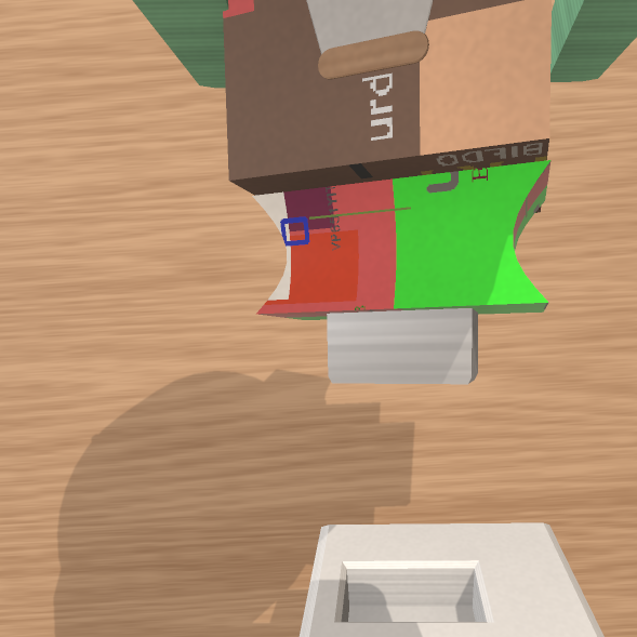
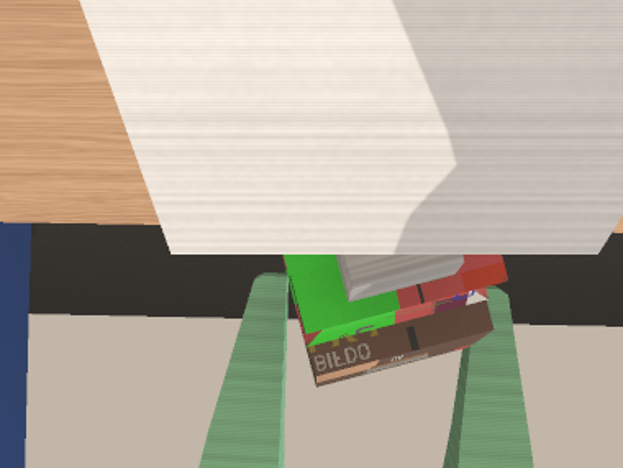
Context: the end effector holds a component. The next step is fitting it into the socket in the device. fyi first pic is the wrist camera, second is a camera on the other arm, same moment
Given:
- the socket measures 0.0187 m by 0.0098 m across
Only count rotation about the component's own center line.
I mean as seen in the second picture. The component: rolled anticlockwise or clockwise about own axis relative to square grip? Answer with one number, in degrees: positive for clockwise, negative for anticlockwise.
-18
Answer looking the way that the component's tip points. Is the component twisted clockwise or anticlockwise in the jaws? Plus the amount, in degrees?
18° clockwise
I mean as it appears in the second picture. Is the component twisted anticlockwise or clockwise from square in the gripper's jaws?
Anticlockwise
